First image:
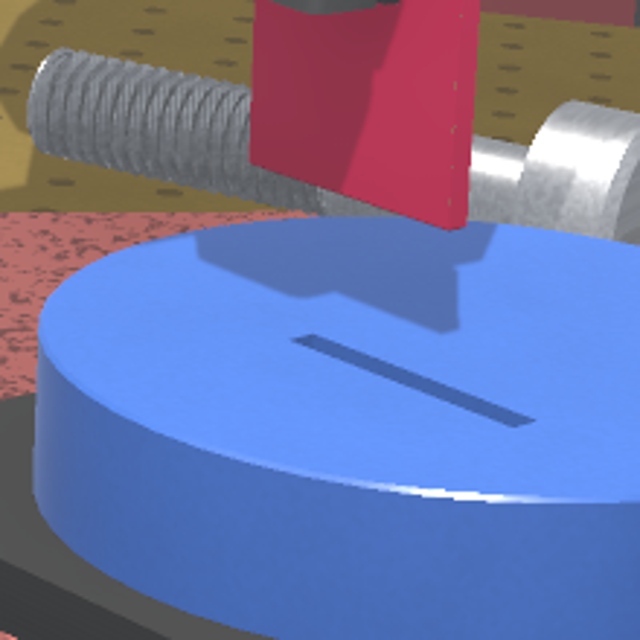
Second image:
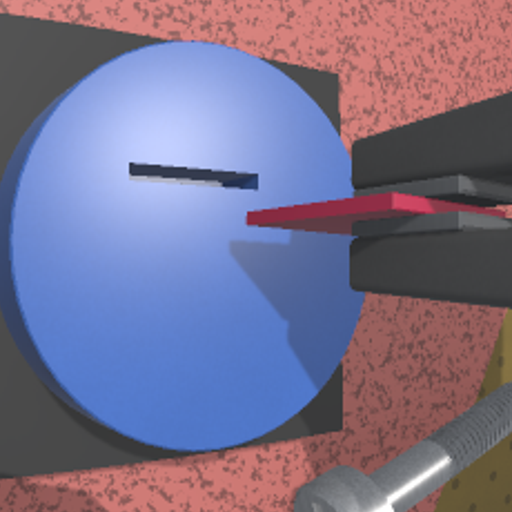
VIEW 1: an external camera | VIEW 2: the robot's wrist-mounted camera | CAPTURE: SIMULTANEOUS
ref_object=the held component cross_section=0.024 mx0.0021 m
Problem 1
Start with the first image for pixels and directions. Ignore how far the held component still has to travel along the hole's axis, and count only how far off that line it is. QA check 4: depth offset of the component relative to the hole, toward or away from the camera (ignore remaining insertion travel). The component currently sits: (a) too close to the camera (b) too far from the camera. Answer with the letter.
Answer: b

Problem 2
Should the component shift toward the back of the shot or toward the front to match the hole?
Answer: Toward the front

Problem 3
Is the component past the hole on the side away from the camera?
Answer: Yes

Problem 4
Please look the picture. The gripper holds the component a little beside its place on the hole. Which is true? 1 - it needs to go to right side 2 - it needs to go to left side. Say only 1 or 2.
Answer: 1

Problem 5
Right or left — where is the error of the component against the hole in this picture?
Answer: Left

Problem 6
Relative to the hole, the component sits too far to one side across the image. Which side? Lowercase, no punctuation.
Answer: left
